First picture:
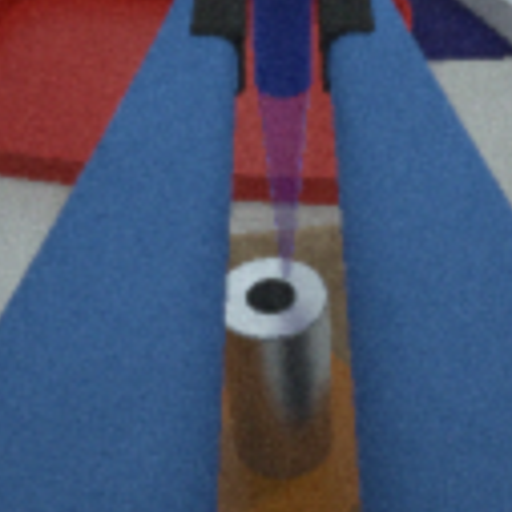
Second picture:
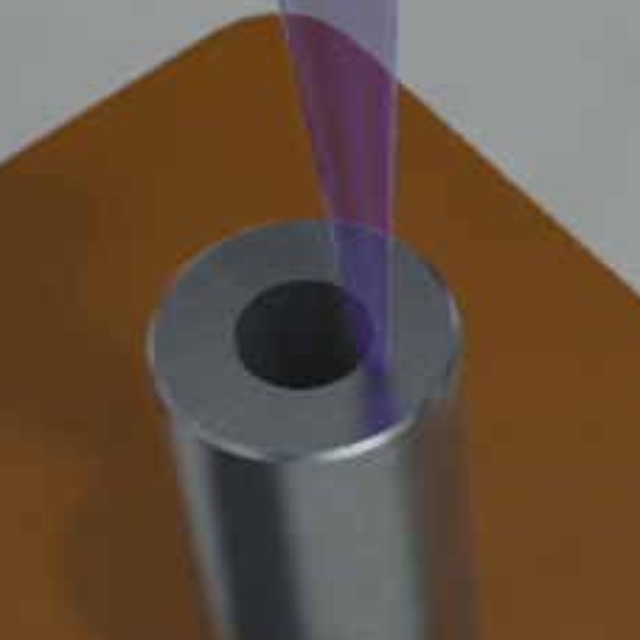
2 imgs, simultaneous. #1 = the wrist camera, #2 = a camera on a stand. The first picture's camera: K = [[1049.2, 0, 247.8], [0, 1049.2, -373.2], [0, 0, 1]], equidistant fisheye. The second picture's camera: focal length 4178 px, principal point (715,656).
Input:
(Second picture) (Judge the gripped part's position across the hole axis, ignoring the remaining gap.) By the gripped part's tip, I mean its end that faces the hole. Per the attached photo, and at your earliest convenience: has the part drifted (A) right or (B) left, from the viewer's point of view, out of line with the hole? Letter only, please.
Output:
A
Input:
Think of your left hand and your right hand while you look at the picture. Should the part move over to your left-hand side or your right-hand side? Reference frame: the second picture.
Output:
It should move over to the left-hand side.
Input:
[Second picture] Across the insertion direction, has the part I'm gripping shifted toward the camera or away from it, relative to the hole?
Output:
It has shifted toward the camera.
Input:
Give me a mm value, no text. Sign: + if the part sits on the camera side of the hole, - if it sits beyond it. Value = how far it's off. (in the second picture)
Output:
3
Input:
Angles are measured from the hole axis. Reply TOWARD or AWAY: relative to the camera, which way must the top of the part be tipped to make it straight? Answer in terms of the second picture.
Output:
AWAY
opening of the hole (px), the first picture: (270,296)
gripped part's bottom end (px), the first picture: (286,275)
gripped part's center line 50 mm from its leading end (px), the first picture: (282,33)
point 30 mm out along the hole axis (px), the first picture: (259,164)
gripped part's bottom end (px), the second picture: (374,366)
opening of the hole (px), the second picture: (303,334)
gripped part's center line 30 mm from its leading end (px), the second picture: (341,25)
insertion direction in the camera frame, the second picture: [-0.01, 0.56, 0.83]
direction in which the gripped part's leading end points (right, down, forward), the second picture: [-0.01, 0.53, 0.85]
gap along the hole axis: 0 mm
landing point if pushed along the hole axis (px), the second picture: (375,368)
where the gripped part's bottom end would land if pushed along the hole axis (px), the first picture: (286,276)
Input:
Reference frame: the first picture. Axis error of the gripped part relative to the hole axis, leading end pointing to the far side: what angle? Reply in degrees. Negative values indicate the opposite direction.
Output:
0
